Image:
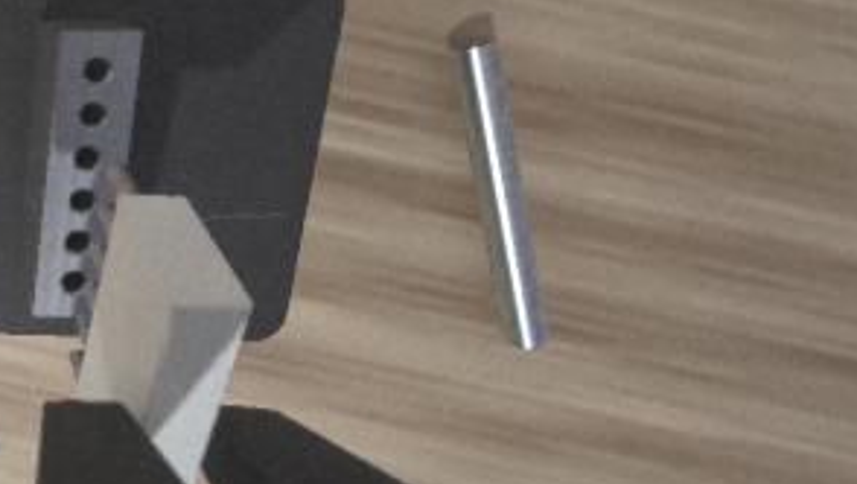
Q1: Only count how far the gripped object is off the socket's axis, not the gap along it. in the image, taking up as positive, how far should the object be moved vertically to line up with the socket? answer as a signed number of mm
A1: +8.7 mm
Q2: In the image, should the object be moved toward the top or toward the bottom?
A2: Top
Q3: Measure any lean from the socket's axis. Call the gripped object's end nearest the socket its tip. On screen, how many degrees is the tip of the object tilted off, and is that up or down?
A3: 14.0°, up
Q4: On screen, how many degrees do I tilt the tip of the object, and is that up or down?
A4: 14.0°, down
